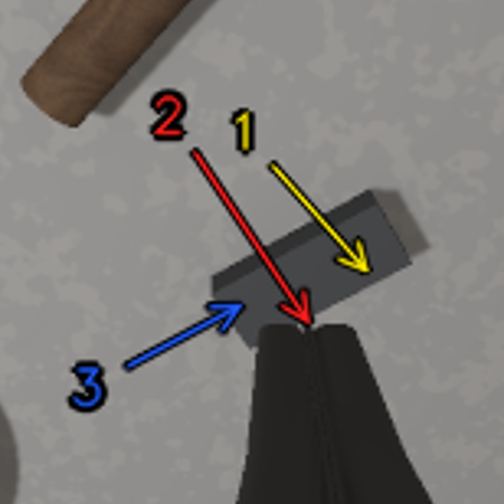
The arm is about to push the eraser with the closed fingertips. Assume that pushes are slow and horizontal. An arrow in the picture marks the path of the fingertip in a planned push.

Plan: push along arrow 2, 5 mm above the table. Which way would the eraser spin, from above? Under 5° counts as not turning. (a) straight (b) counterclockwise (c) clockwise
b

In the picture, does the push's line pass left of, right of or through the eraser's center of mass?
Left of it

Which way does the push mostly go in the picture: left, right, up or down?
down
